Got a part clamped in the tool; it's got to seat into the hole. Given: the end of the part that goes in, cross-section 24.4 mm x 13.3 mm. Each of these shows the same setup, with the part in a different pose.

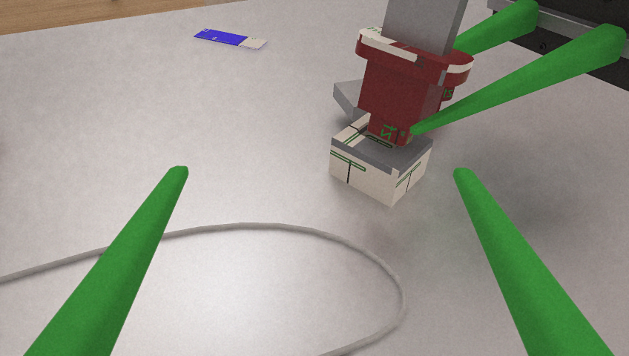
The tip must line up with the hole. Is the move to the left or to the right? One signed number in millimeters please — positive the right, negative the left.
-4.7
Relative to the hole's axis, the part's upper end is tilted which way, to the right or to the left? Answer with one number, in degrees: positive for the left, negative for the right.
-4
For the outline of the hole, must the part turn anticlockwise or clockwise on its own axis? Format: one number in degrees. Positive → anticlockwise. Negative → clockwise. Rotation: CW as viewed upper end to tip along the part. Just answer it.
0
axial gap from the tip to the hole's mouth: 2.8 mm

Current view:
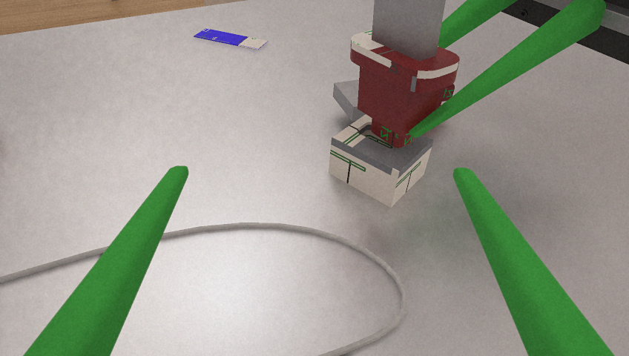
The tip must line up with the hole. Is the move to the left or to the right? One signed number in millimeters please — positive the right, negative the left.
-6.3
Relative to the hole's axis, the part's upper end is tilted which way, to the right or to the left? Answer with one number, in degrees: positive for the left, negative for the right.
4
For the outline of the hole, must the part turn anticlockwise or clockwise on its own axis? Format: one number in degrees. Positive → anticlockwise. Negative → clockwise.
17
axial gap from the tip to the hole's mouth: 1.1 mm

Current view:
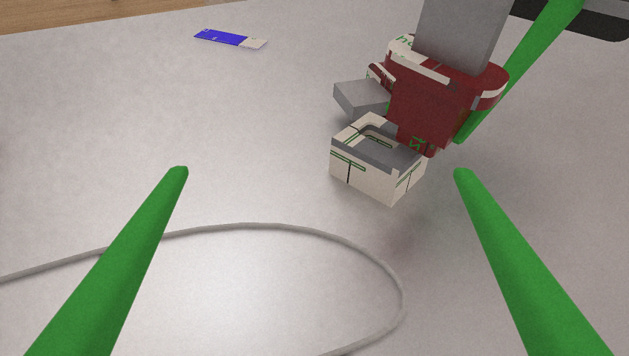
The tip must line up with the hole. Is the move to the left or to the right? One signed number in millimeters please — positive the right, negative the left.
-21.3
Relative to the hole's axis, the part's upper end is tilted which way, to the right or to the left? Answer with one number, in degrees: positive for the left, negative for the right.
-4
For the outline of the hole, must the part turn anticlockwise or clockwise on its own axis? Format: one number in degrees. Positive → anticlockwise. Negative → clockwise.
0
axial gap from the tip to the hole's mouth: 1.0 mm

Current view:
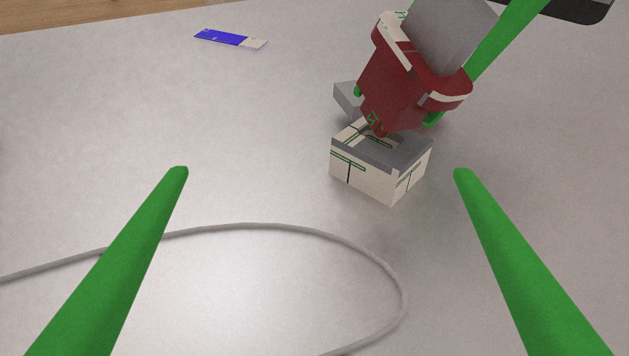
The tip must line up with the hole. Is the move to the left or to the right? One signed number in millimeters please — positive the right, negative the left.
3.8
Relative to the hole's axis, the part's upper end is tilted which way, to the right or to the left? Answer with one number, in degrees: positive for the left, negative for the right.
-20
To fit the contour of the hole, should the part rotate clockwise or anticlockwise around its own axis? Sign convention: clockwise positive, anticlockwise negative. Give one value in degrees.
-21
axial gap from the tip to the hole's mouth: 7.2 mm

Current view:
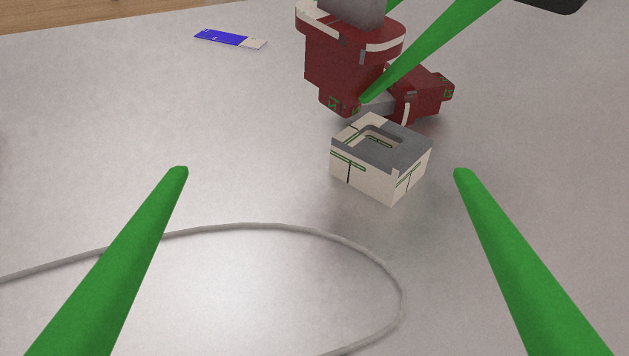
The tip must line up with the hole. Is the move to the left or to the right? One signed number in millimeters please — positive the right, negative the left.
26.0
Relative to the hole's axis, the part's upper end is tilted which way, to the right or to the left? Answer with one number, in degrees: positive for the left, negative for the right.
-1
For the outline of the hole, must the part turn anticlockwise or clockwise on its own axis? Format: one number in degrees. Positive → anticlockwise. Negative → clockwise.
8
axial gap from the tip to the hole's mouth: 13.0 mm
